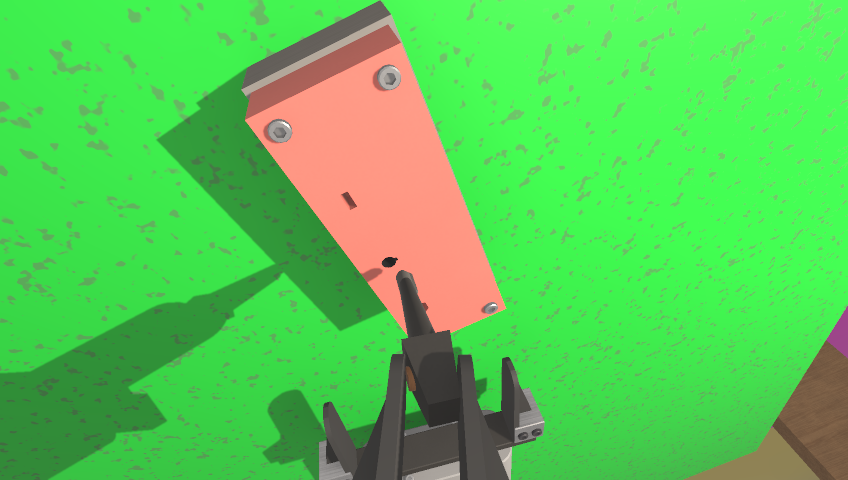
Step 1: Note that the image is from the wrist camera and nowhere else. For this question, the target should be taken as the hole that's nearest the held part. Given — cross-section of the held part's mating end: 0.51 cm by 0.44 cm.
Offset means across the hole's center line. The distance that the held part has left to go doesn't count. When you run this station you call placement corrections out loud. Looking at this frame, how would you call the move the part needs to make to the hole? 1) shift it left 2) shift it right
1
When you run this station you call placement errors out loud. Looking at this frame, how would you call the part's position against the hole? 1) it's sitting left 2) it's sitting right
2
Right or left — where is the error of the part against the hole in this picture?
Right
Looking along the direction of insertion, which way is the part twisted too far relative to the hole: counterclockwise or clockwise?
clockwise
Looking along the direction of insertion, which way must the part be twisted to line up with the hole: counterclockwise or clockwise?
counterclockwise
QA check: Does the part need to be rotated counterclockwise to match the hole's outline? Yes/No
Yes
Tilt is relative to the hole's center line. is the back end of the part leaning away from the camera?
no
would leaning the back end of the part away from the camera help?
yes
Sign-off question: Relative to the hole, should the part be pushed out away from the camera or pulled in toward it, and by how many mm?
Out away from the camera, 1.2 mm
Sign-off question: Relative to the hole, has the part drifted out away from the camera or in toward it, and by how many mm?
In toward the camera, 1.2 mm
